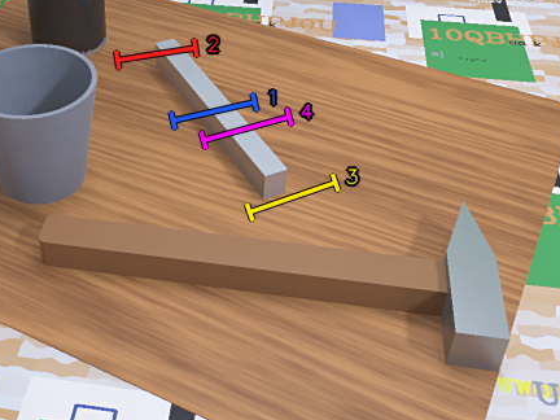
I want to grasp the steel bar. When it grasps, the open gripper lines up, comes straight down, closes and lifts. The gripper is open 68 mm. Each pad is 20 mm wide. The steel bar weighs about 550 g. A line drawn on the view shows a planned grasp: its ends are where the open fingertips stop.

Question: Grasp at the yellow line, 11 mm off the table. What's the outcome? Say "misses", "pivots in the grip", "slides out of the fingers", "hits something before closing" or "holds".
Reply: misses
